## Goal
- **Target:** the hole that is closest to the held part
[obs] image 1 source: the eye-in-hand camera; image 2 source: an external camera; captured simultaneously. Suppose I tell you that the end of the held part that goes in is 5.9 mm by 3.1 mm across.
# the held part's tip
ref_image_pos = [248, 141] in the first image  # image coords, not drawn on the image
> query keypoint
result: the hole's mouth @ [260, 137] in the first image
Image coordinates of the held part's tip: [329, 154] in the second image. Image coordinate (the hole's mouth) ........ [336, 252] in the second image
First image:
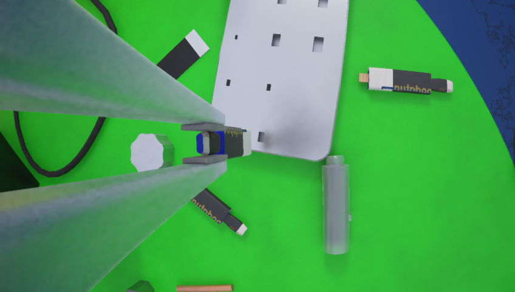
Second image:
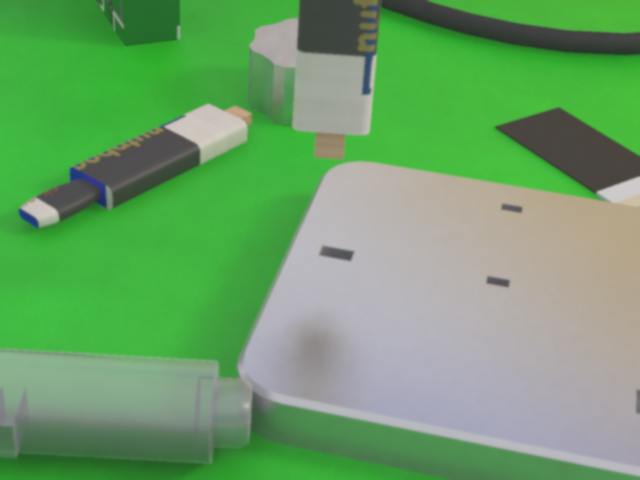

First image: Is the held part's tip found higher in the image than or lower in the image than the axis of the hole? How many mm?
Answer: 3.2 mm lower
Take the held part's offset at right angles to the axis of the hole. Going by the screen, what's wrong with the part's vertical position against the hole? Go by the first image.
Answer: It's low
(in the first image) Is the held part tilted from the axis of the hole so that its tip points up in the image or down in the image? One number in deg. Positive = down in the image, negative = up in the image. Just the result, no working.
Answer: 0.0
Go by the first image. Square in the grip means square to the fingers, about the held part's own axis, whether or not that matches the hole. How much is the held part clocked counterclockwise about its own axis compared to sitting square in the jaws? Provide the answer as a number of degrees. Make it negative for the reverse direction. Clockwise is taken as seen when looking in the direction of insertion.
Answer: 0.0
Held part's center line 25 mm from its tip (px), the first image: [236, 142]
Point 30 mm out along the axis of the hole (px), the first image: [249, 136]
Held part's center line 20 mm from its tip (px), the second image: [335, 65]
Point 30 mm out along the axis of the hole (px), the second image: [346, 127]
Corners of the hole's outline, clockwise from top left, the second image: [323, 244], [354, 250], [350, 260], [318, 254]
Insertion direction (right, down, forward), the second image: [-0.06, 0.82, 0.56]
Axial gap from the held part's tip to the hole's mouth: 22.0 mm
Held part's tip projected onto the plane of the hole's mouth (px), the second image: [322, 244]
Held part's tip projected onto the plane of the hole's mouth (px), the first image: [257, 141]
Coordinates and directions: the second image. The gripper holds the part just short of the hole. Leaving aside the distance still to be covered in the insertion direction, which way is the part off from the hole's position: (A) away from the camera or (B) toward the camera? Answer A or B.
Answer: A
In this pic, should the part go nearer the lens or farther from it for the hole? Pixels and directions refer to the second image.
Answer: Nearer
